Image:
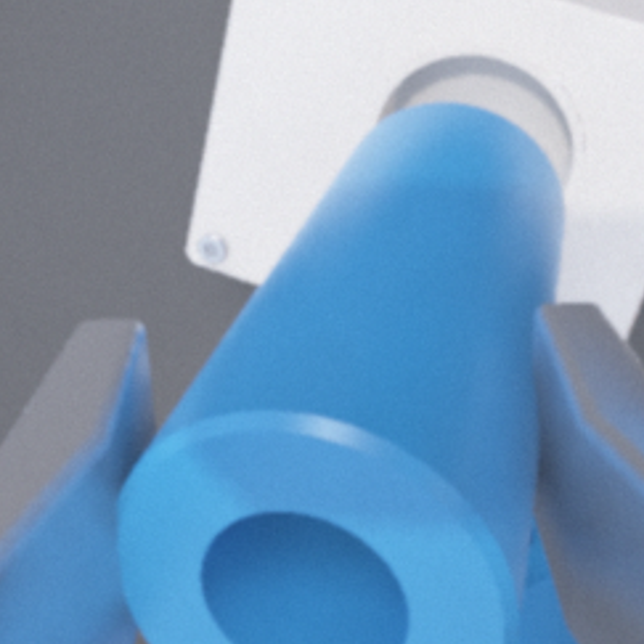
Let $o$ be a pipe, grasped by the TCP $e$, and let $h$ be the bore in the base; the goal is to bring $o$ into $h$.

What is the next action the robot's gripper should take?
It's lined up and straight, so slide it straight in.
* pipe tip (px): [449, 210]
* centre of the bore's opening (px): [471, 151]
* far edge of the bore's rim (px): [441, 235]
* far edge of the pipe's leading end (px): [416, 302]
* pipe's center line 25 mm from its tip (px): [419, 290]
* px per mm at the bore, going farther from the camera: 5.5
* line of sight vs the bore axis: 22 degrees
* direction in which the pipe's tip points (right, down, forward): [0.24, -0.34, 0.91]
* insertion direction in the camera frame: [0.24, -0.35, 0.91]
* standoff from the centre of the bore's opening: 24.8 mm
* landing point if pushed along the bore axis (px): [471, 150]
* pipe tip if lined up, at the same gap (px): [449, 210]
